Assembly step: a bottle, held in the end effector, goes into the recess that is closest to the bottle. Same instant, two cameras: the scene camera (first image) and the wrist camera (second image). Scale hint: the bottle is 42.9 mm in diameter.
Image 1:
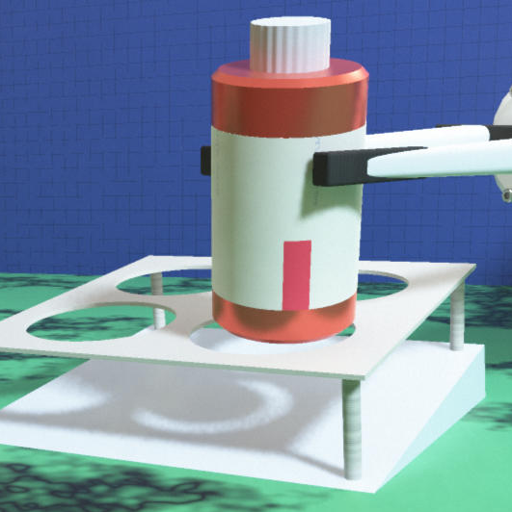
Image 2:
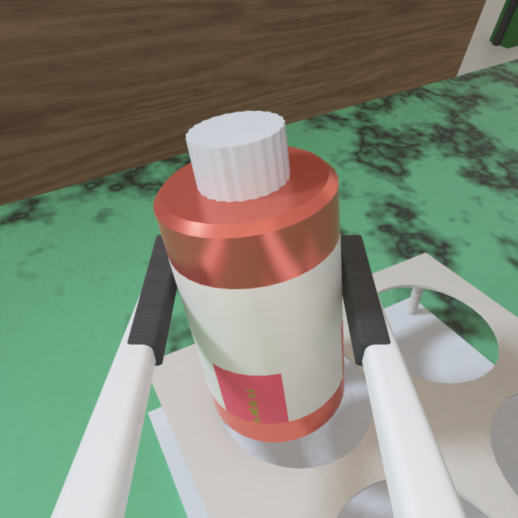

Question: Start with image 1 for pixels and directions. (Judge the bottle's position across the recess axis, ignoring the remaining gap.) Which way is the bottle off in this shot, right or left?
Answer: It's off to the right.
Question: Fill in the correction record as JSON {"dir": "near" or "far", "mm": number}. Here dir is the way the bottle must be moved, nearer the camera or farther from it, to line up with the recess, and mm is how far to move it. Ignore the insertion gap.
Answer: {"dir": "far", "mm": 4.2}
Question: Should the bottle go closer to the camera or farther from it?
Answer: Farther
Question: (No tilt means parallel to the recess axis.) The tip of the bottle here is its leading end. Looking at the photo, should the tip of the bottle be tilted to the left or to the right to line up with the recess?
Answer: To the right.
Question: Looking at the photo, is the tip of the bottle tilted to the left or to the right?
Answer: To the left.
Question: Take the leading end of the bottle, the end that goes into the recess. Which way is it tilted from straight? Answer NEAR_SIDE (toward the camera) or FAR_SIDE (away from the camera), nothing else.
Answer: FAR_SIDE
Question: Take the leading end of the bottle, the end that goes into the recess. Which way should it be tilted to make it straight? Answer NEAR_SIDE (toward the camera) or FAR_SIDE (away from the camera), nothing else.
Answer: NEAR_SIDE
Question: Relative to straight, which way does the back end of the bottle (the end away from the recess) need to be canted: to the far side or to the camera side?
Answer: Far side
